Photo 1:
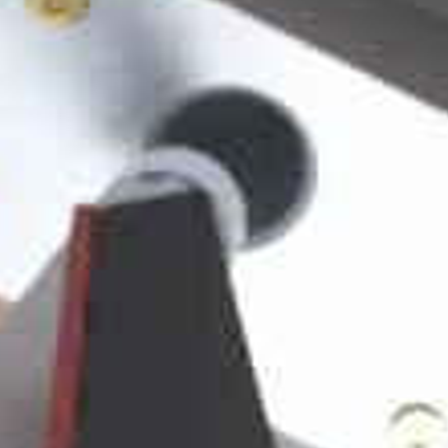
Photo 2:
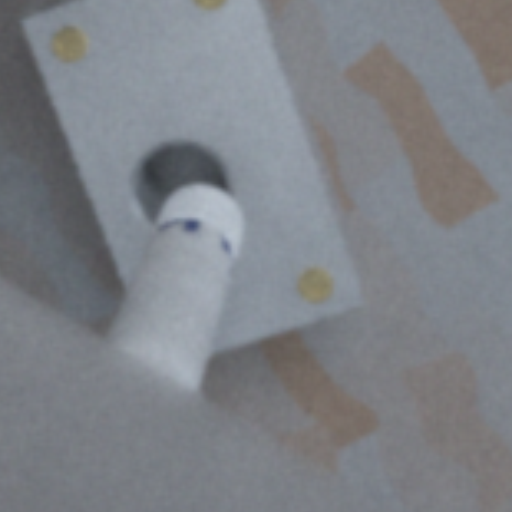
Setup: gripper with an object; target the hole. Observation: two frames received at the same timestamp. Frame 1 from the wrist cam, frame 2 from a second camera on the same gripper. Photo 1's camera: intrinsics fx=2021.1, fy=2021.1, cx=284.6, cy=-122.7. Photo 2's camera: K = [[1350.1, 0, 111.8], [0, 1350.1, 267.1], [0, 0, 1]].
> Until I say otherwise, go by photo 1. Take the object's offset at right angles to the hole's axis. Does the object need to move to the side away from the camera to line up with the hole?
No

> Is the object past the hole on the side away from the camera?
Yes

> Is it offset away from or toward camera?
Away

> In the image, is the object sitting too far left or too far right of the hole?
Left

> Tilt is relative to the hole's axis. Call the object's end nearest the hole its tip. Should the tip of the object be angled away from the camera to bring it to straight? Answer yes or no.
no

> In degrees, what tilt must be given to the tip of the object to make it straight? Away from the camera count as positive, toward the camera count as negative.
-10°

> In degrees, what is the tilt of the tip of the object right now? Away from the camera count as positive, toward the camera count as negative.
+10°
